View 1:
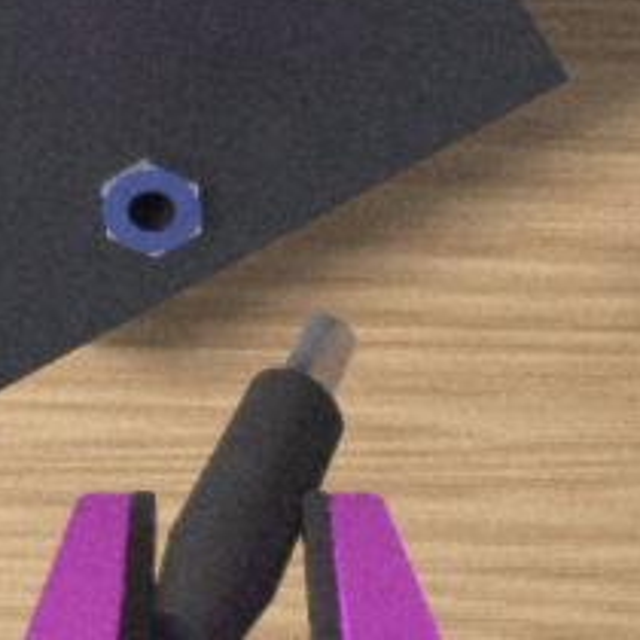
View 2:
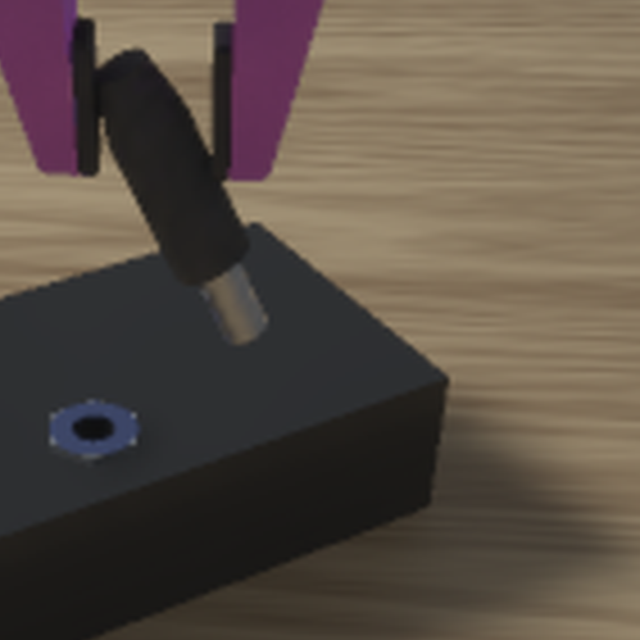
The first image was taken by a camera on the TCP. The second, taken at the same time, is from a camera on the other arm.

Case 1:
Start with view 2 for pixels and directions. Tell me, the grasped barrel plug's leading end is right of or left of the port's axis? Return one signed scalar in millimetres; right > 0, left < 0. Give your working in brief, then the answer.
Tip at (248,334), port at (93,428)
Gap along the axis ≈ 16.3 mm
Pushed straight in, it lands at (243,447)
Its miss has a component of 149.7 px right
Scale that way ≈ 7.78 px/mm
Offset = 149.7 / 7.78 = 19.2 mm
Answer: 19.2
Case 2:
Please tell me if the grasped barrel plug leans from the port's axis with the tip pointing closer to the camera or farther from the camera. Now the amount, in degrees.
1 degree farther
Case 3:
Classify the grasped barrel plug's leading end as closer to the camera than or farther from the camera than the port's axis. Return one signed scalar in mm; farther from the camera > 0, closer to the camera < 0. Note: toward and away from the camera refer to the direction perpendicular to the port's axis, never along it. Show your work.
View 2: tip at (248,334), port at (93,428)
View 1: tip at (332,331), port at (151,211)
Let g be the gap along the axis, d the offset away from view 2's camera, and s the offset to the right in view 2
s ≈ 19.2 mm
In view 2 it looks 10.4 mm out along the axis: 0.82 g + 0.57 d - 0.03 s = 10.4
In view 1 it looks 10.3 mm out along the axis: 0.57 g - 0.81 d - 0.12 s = 10.3
Solving: g = 16.3 mm, d = -4.1 mm
Answer: -4.1
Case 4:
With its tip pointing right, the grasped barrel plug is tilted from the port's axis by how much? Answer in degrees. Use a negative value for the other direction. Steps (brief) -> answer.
Tip at (248,334)
30 mm back along its center line: (139,109)
If it were straight, that would be at (258,82)
The difference has a component of 118.7 px left
At about 9.45 px/mm, that's 118.7 / 9.45 = 12.6 mm
Its back end leans asin(12.6 / 30) = 25° that way, so its tip points right
Answer: 25
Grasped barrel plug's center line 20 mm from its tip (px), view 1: (258,486)
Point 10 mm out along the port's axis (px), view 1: (146,266)
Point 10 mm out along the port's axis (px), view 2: (90,361)
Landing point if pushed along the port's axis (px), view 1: (317,233)
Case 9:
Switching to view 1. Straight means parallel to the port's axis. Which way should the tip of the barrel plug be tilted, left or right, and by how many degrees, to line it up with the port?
Left, 25 degrees
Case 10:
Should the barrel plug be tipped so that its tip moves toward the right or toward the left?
Its tip should move toward the left.
